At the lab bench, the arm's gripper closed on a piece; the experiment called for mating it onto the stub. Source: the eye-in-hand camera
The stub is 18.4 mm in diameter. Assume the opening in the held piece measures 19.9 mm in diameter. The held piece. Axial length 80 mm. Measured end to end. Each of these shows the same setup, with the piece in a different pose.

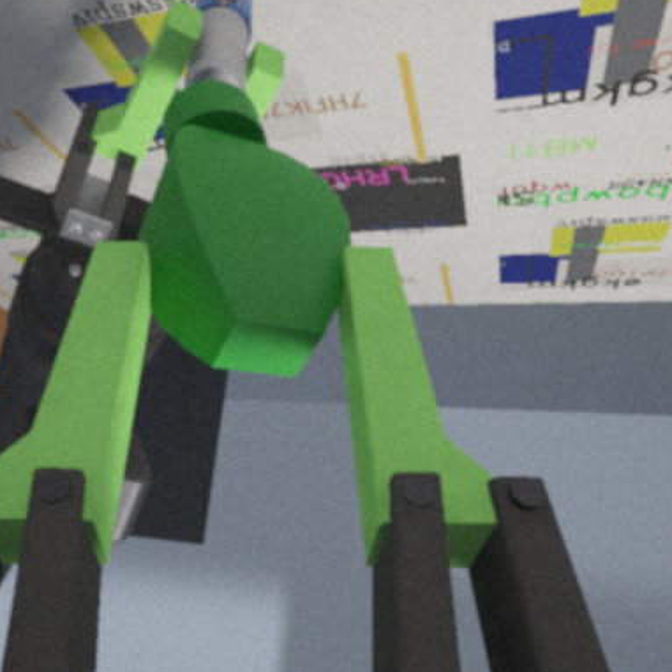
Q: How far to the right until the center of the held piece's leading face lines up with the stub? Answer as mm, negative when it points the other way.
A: +0.3

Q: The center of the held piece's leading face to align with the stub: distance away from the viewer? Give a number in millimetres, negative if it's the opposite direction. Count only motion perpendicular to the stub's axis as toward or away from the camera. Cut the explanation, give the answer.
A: +1.7
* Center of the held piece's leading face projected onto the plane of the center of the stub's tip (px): (214, 84)
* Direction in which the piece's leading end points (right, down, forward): [-0.19, -0.71, 0.68]

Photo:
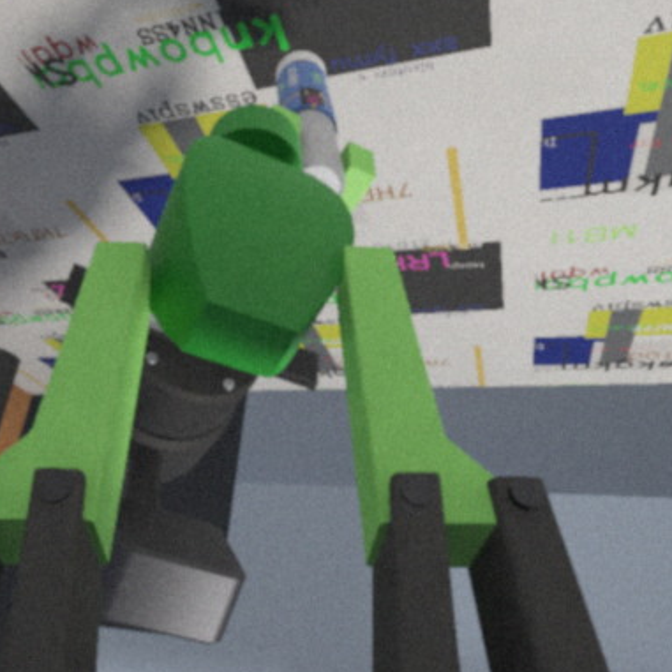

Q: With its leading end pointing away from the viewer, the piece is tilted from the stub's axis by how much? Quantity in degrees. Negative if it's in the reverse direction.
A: +0.3

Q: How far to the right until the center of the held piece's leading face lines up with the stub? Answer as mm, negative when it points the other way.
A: +17.3

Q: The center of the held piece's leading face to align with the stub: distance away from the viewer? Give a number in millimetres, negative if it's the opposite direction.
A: +19.2
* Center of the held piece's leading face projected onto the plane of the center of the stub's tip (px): (254, 133)
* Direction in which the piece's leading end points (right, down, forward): [0.02, -0.63, 0.78]

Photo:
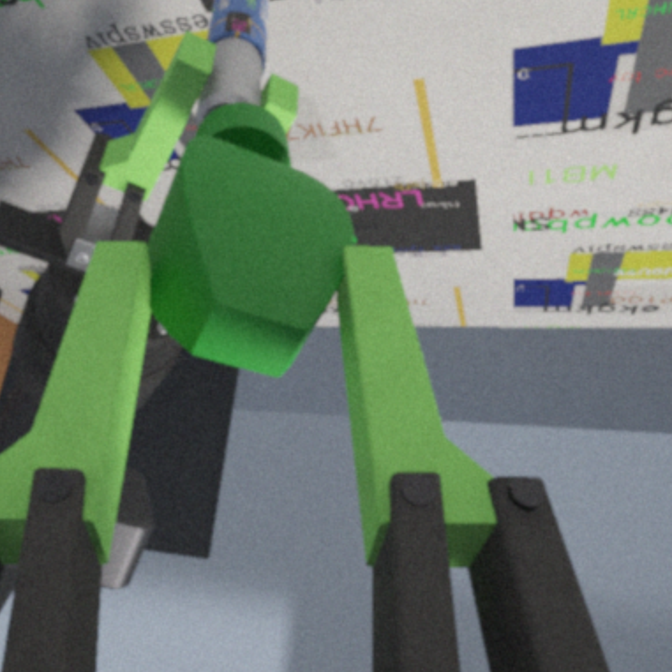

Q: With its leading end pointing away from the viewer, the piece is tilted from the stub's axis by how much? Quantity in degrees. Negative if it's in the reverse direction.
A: +6.3

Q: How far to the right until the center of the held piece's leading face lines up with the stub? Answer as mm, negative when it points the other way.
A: -4.6

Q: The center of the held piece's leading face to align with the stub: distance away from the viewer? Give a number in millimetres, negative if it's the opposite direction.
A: -0.8
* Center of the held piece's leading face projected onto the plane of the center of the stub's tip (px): (242, 130)
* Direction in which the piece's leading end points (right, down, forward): [-0.05, -0.64, 0.77]

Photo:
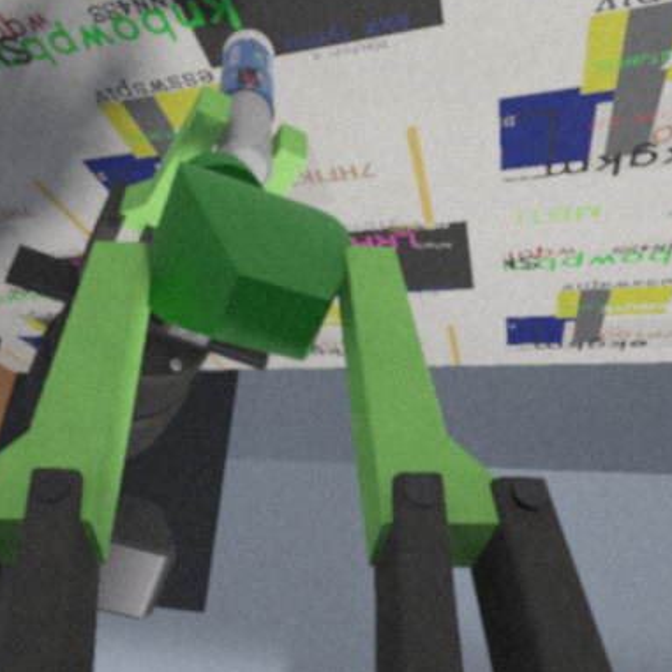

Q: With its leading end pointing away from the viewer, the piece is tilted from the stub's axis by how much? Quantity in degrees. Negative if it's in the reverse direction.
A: +16.3

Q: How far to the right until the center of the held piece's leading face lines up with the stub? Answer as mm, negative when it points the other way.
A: +8.0

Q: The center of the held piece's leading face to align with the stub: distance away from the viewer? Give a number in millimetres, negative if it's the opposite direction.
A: +0.2
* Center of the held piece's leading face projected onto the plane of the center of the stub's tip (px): (217, 167)
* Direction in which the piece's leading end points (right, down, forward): [-0.20, -0.43, 0.88]

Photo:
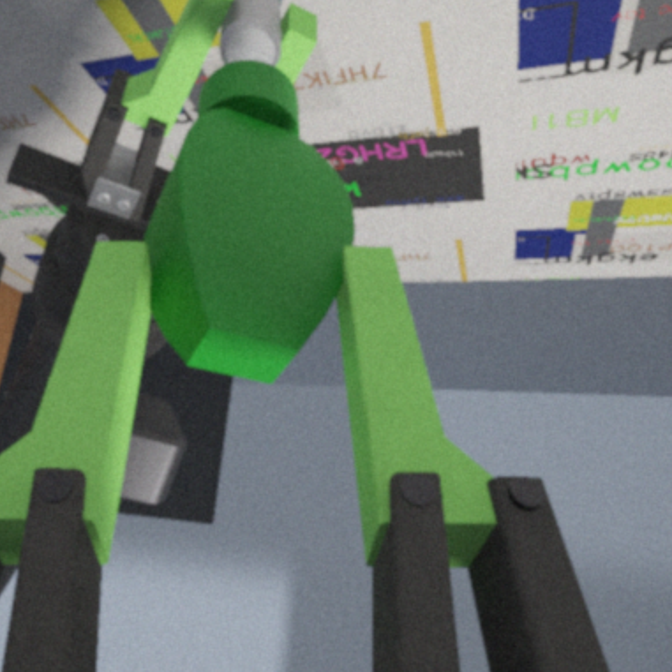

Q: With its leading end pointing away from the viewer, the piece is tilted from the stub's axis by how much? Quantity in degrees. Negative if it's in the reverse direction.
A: -4.5

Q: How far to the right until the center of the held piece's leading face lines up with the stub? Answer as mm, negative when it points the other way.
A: 0.0

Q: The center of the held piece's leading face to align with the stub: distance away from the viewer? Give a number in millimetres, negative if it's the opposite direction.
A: 0.0
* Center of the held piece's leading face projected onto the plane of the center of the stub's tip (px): (250, 52)
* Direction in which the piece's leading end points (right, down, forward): [0.00, -0.79, 0.62]

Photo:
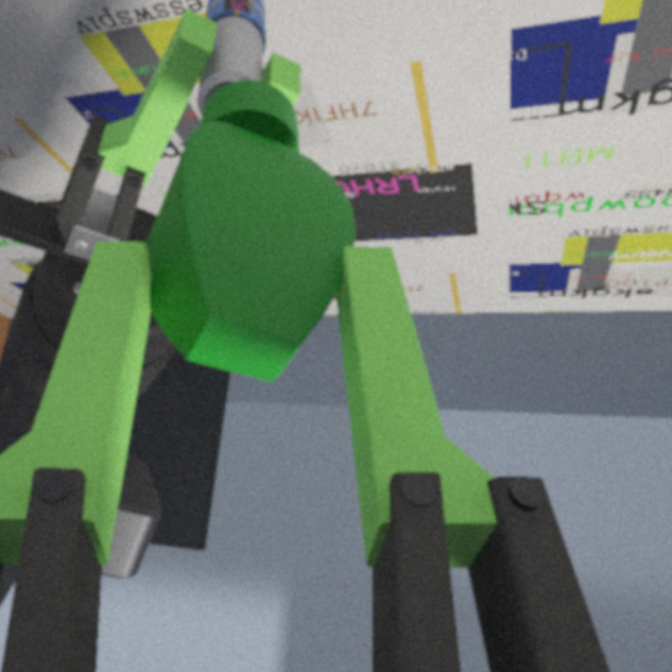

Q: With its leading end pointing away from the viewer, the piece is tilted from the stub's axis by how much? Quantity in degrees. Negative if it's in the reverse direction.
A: 0.0

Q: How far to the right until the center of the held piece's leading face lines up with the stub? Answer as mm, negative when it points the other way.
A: -5.7
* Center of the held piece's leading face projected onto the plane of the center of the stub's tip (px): (250, 107)
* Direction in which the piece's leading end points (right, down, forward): [0.00, -0.72, 0.69]

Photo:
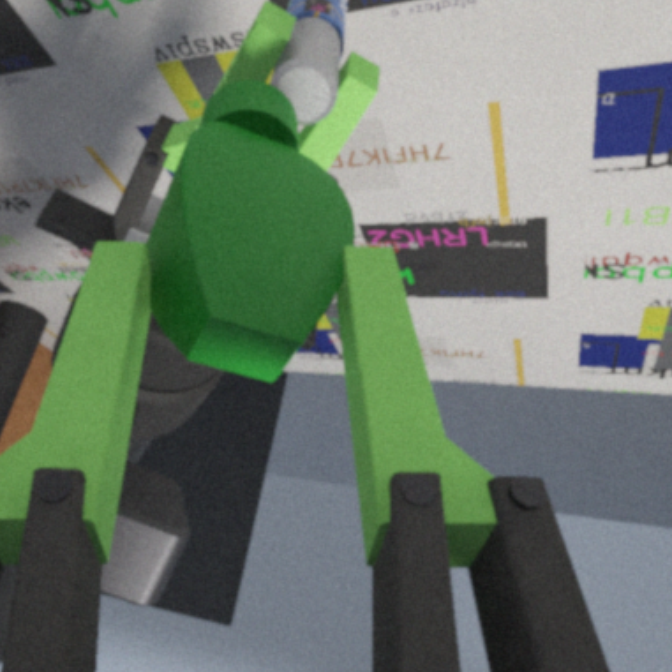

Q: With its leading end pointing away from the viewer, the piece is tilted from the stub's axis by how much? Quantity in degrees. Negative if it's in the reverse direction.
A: -5.0

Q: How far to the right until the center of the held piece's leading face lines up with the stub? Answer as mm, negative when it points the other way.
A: +11.9

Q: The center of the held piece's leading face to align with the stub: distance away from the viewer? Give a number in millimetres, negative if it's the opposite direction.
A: -10.2
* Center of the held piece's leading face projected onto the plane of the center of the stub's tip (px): (251, 119)
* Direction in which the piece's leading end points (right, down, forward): [0.00, -0.72, 0.69]

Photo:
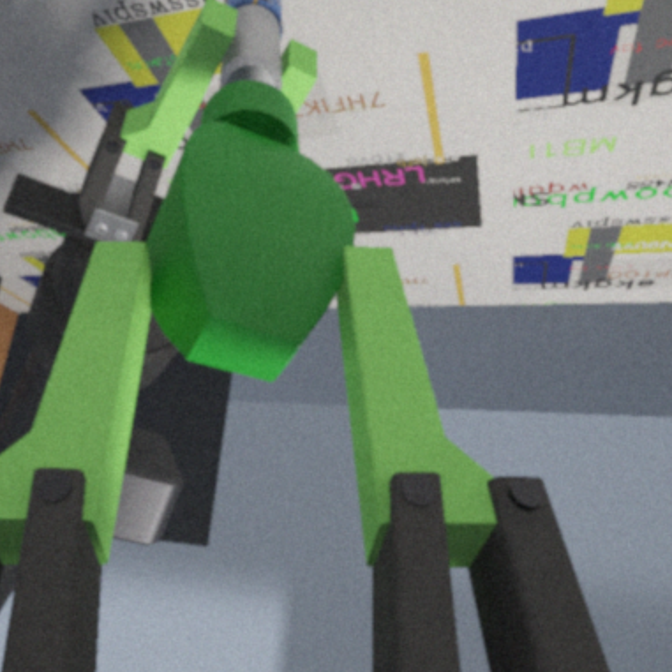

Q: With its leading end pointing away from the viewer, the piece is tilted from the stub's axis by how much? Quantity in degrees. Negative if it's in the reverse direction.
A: 0.0

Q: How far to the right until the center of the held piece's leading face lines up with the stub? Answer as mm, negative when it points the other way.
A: 0.0

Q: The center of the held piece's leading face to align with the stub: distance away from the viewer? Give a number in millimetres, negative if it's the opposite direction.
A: 0.0
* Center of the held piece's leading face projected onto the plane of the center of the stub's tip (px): (250, 88)
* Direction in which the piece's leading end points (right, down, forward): [0.00, -0.72, 0.69]
